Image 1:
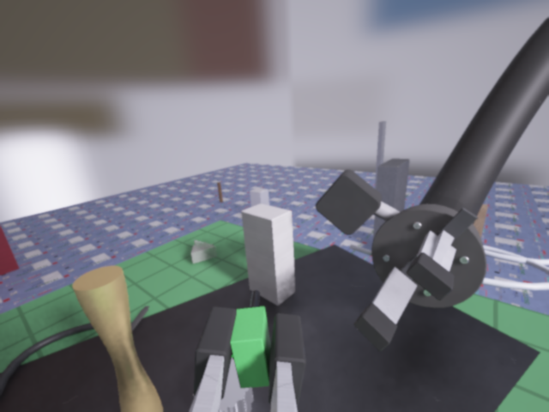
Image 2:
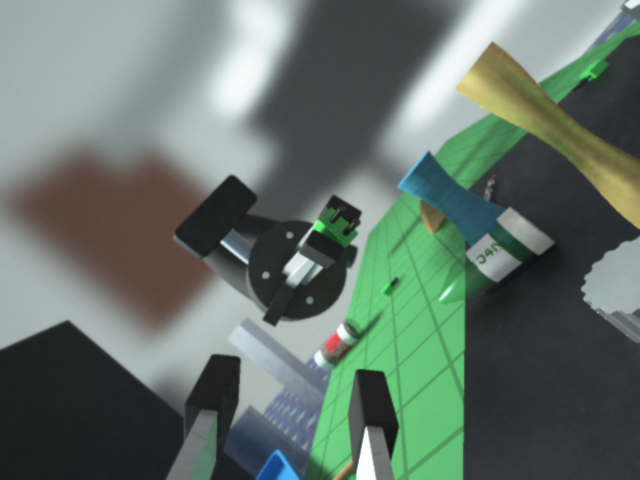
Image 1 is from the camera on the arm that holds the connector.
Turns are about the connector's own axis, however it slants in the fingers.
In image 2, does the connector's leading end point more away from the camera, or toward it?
toward
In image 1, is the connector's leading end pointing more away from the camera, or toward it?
away
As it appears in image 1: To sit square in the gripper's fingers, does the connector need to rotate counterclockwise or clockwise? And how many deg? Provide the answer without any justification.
clockwise, 14.3°
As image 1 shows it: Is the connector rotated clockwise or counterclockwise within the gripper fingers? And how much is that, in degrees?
counterclockwise, 14.3°
